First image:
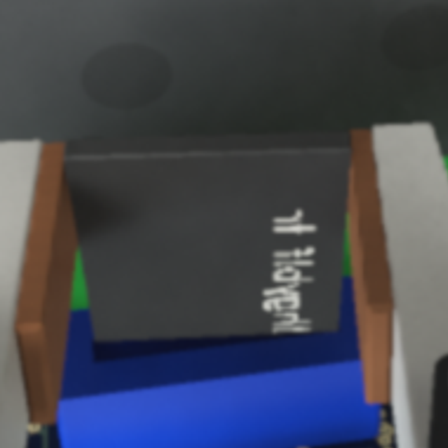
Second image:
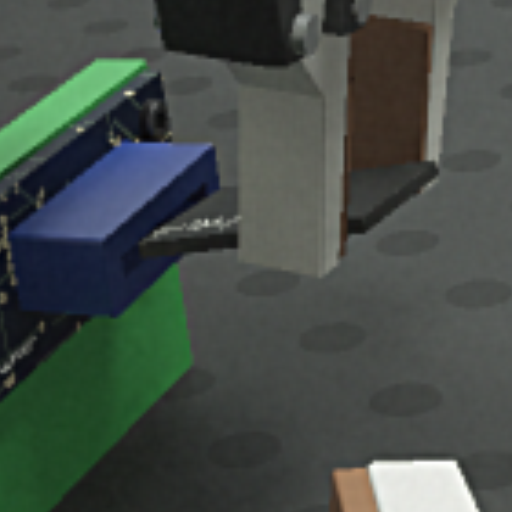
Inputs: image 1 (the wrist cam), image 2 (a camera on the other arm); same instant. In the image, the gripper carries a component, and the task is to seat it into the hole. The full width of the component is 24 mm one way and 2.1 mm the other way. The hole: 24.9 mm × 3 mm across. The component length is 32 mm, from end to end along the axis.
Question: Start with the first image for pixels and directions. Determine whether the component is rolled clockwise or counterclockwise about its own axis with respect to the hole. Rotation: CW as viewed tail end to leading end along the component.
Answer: Clockwise
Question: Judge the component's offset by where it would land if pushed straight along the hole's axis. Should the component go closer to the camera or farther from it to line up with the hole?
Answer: Farther
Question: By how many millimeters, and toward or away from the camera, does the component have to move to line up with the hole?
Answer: 1.1 mm away from the camera.
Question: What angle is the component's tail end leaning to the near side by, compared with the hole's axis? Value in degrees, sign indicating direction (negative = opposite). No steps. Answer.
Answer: +10
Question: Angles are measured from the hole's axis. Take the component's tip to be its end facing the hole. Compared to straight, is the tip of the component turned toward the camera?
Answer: No
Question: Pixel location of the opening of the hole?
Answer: x=217, y=334
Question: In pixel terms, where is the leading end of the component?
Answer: x=217, y=327
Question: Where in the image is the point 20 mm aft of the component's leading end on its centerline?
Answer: x=212, y=220
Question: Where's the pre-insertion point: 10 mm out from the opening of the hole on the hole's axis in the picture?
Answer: x=213, y=270
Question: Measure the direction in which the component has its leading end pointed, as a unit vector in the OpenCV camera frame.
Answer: [-0.08, 0.64, 0.76]
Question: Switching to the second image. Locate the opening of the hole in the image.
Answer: x=166, y=228
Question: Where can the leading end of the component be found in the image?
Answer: x=182, y=222
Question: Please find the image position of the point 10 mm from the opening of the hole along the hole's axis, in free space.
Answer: x=234, y=232
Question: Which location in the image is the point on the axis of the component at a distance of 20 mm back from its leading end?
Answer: x=317, y=205
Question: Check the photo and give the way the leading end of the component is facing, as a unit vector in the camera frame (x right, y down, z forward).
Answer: [-0.86, 0.09, 0.50]
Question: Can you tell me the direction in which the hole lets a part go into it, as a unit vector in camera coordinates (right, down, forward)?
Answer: [-0.90, -0.07, 0.44]
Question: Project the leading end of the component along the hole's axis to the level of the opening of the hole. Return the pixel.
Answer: x=164, y=221
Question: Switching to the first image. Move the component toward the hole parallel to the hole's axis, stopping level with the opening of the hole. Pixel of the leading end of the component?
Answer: x=218, y=343
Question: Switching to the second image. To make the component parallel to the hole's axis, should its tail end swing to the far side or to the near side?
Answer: Far side
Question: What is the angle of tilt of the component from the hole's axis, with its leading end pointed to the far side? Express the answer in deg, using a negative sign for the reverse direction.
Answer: +4
